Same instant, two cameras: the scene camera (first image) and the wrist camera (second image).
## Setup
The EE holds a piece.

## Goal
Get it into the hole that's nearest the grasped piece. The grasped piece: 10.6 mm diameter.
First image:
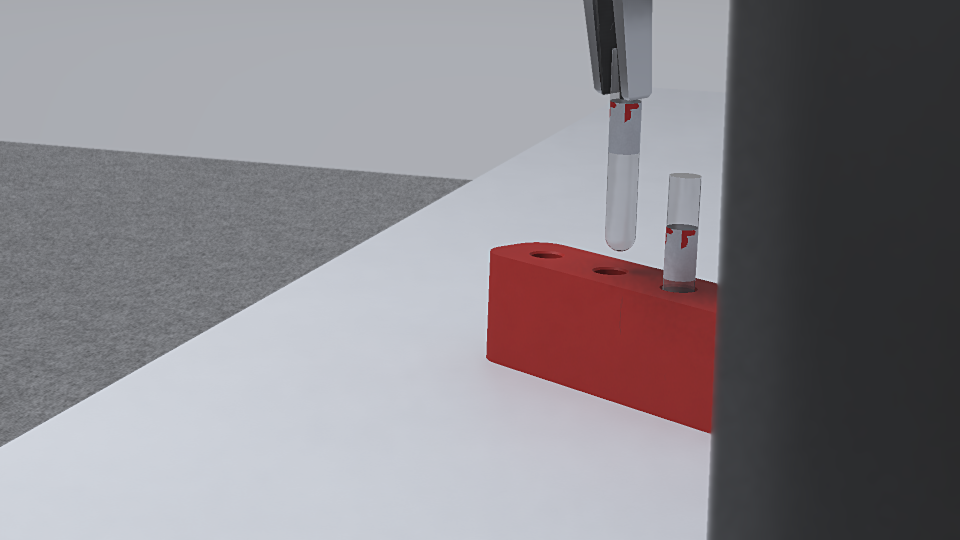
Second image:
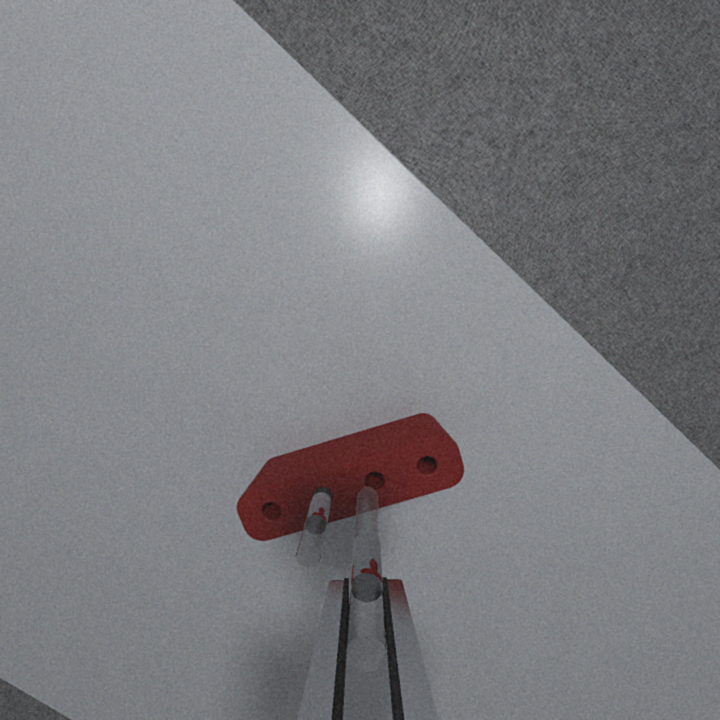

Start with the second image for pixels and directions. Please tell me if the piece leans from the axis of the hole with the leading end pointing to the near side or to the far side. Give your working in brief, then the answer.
Leading end at (367, 491)
50 mm back along its center line: (366, 583)
If it were straight, that would be at (371, 587)
The difference has a component of 4.2 px to the near side
At about 2.6 px/mm, that's 4.2 / 2.6 = 1.6 mm
Its rear end leans asin(1.6 / 50) = 2° that way, so its leading end points to the far side
Final answer: Far side

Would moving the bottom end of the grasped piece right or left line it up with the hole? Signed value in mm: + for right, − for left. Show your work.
Leading end at (367, 491), hole at (374, 481)
Gap along the axis ≈ 7.9 mm
Pushed straight in, it lands at (367, 483)
Its miss has a component of 7.2 px left
Scale that way ≈ 1.76 px/mm
Offset = 7.2 / 1.76 = 4.1 mm
Final answer: 4.1

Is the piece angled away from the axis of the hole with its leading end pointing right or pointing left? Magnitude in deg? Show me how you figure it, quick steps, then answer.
Leading end at (367, 491)
50 mm back along its center line: (366, 583)
If it were straight, that would be at (371, 587)
The difference has a component of 4.4 px left
At about 2.98 px/mm, that's 4.4 / 2.98 = 1.5 mm
Its rear end leans asin(1.5 / 50) = 2° that way, so its leading end points right
Final answer: Right, 2°
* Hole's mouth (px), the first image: (610, 270)
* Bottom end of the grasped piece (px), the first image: (619, 250)
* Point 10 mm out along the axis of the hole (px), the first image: (612, 242)
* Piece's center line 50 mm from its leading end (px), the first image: (625, 105)
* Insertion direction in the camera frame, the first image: [-0.04, 0.98, 0.21]
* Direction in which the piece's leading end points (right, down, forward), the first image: [-0.02, 0.97, 0.25]
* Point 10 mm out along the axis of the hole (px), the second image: (375, 493)
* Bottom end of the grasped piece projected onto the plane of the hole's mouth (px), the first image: (618, 273)
